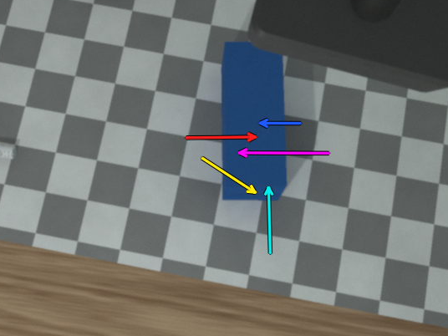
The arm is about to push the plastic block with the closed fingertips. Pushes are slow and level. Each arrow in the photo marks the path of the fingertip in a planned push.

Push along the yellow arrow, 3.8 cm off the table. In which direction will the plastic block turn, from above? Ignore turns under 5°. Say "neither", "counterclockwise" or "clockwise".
counterclockwise
